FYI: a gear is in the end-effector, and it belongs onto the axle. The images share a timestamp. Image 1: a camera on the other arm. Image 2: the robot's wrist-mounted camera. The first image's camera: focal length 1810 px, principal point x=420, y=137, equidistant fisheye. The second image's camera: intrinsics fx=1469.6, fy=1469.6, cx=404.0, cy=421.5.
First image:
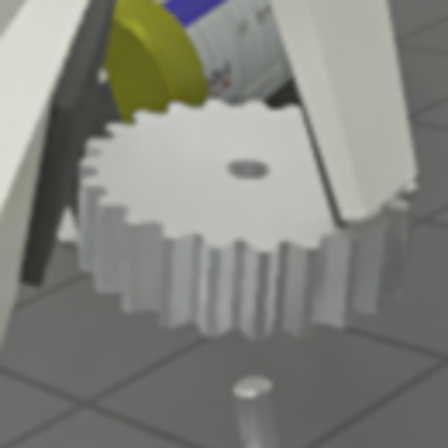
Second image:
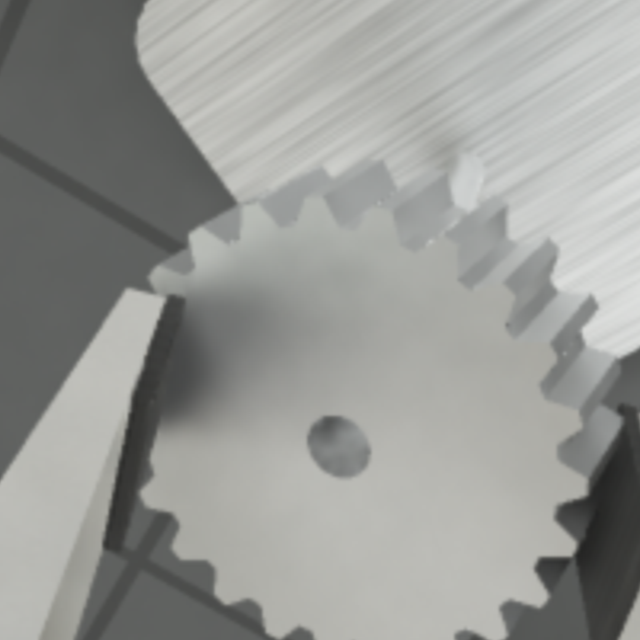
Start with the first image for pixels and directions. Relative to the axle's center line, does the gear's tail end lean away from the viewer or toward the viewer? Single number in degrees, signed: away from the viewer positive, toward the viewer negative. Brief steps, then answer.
If it were straight, the gear would be seen about 67° from end-on
It's seen about 61° from end-on
Its tail end leans 67 - 61 = 6° toward the viewer, so its leading end points away from the viewer
Answer: -6
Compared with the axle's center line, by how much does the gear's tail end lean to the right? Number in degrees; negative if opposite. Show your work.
Leading end at x=242, y=254
10 mm back along its center line: x=246, y=197
If it were straight, that would be at x=233, y=195
The difference has a component of 12.5 px to the right
At about 6.44 px/mm, that's 12.5 / 6.44 = 1.9 mm
Its tail end leans asin(1.9 / 10) = 11° that way, so its leading end points to the left
Answer: 11
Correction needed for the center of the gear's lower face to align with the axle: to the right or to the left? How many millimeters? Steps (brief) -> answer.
Leading end at x=242, y=254, axle at x=251, y=384
Gap along the axis ≈ 20.5 mm
Pushed straight on, it lands at x=261, y=369
Its miss has a component of 11.8 px to the right
Scale that way ≈ 6.22 px/mm
Offset = 11.8 / 6.22 = 1.9 mm
Answer: left, 1.9 mm
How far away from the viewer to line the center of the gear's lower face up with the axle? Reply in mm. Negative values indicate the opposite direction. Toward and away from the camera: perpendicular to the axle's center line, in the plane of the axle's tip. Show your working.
The first image: leading end at x=242, y=254, axle at x=251, y=384
The second image: leading end at x=393, y=392, axle at x=422, y=280
Let g be the gap along the axis, d the offset away from the first image's camera, and s the offset to the right in the first image
s ≈ 1.9 mm
In the first image it looks 20.4 mm out along the axis: 0.89 g + 0.45 d = 20.4
In the second image it looks 1.5 mm across the axis (right is positive): 0.63 d - 0.78 s = 1.5
Solving: g = 20.5 mm, d = 4.7 mm
Answer: -4.7
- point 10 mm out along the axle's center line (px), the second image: x=409, y=312
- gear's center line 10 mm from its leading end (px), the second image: x=357, y=428
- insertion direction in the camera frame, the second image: [0.15, -0.45, 0.88]
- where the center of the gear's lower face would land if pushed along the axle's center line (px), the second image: x=420, y=320
